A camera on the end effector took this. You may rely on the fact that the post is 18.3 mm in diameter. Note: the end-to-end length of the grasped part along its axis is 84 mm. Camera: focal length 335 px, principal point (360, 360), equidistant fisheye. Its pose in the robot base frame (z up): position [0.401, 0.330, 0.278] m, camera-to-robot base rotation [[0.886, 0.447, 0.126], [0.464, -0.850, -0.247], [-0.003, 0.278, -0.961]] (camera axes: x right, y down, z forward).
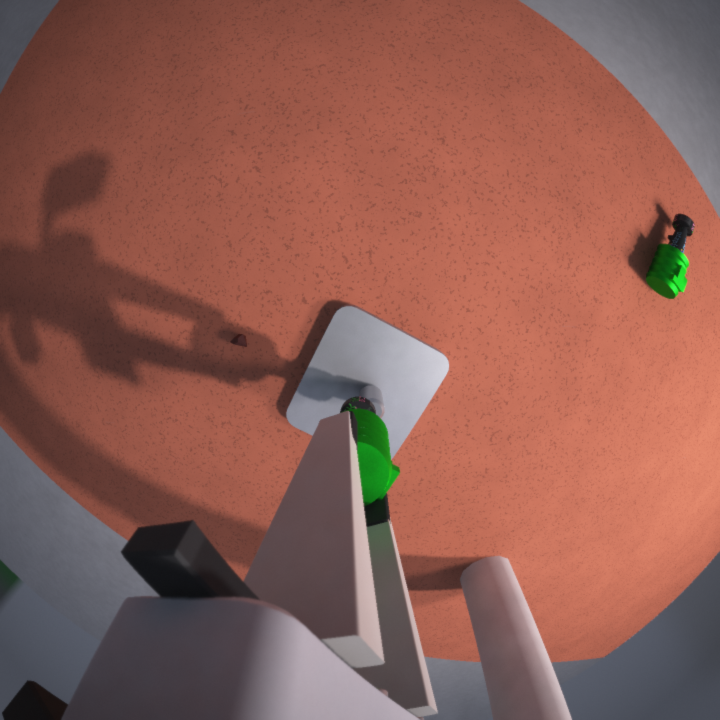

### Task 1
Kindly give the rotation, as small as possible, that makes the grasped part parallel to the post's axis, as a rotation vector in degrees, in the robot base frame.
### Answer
[3, 4, 0]
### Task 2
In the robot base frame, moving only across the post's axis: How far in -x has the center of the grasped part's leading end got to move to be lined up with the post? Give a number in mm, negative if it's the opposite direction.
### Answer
-7.8
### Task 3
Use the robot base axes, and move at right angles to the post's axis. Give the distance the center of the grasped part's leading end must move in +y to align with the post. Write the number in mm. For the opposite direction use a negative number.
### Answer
+5.1
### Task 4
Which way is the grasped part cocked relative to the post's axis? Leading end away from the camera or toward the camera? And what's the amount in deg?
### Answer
5 degrees away
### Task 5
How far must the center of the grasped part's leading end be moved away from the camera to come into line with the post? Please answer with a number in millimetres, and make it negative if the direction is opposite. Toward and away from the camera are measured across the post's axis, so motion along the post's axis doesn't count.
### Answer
-0.6
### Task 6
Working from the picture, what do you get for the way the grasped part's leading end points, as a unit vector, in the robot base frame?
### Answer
[0.07, -0.06, -1.00]
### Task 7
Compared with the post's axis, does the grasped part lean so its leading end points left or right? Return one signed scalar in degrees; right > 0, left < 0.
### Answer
+2
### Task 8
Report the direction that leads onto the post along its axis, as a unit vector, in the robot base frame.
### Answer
[0.00, 0.00, -1.00]
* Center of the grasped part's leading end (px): (358, 413)
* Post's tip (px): (371, 411)
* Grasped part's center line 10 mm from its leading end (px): (357, 418)
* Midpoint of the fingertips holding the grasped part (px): (355, 461)
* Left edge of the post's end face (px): (361, 411)
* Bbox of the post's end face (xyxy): [361, 402, 381, 420]
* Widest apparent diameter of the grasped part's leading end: 36 px
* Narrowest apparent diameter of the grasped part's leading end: 33 px
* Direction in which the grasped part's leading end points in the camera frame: [0.03, -0.20, 0.98]
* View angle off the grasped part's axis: 21 degrees
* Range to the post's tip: 23.1 cm
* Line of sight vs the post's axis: 25 degrees
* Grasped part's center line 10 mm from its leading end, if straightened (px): (358, 419)
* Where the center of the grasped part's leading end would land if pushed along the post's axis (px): (358, 412)
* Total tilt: 5 degrees
